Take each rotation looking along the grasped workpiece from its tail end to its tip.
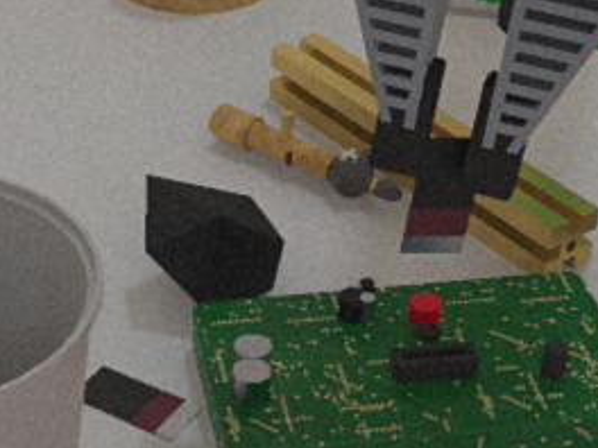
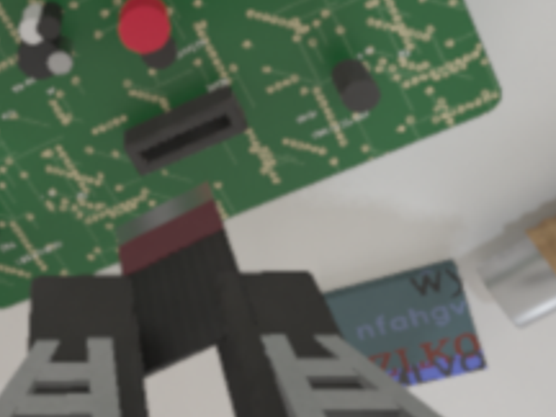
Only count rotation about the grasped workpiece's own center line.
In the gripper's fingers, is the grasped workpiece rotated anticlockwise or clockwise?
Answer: Anticlockwise
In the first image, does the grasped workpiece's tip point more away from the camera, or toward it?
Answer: Away
